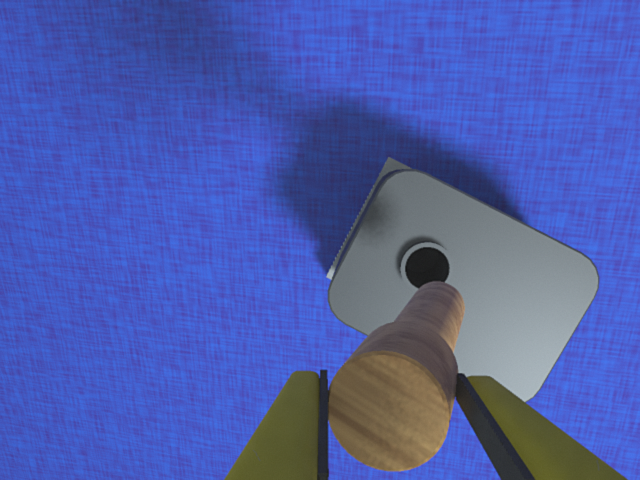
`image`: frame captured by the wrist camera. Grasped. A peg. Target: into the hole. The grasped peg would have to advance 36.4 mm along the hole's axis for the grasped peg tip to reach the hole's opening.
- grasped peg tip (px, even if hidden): [438, 305]
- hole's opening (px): [427, 268]
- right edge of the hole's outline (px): [449, 269]
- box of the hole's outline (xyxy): [405, 246, 449, 290]
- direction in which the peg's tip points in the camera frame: [0.29, -0.10, 0.95]
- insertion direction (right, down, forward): [0.09, -0.11, 0.99]
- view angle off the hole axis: 11°
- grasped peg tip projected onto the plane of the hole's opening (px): [426, 280]
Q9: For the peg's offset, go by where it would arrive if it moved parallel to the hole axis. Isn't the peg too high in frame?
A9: No
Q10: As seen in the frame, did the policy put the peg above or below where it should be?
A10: Below
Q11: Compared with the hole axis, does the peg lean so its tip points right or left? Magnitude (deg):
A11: right, 12°
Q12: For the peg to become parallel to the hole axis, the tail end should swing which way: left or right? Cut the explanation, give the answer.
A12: right
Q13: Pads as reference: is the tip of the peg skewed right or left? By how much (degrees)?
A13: right, 16°
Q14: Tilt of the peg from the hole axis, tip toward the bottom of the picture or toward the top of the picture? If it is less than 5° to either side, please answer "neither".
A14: neither
